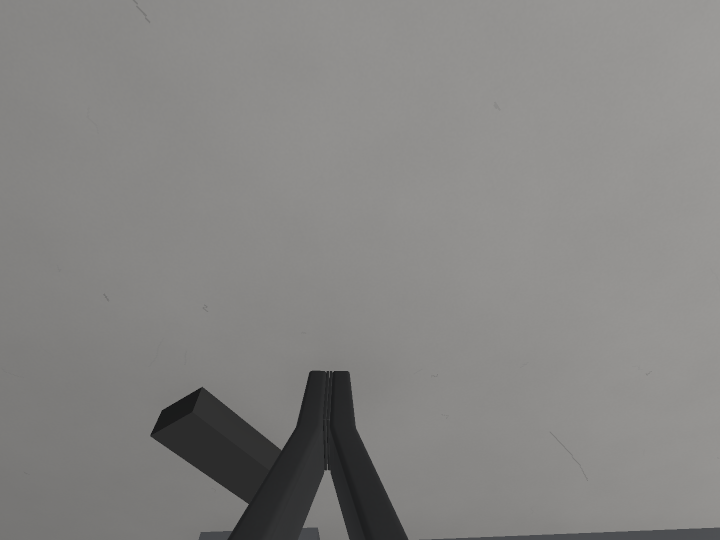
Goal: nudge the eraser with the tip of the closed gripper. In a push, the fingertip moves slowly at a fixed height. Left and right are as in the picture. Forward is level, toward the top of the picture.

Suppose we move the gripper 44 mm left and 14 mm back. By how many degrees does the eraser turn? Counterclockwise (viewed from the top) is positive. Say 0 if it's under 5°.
35
